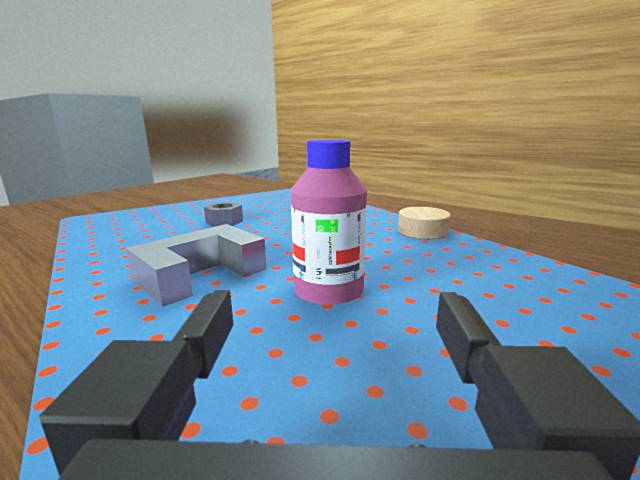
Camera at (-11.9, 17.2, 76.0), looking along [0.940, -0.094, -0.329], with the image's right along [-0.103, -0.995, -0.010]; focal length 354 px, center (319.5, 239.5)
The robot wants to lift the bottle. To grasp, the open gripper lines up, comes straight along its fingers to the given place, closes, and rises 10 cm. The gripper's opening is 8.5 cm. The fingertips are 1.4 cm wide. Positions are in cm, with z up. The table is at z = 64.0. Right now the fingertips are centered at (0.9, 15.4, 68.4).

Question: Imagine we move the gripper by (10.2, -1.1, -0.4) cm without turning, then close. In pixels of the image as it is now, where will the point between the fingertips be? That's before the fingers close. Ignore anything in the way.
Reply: (328, 238)

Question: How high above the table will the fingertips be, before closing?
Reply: 4.0 cm

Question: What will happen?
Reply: It's held firmly, and lifts cleanly.
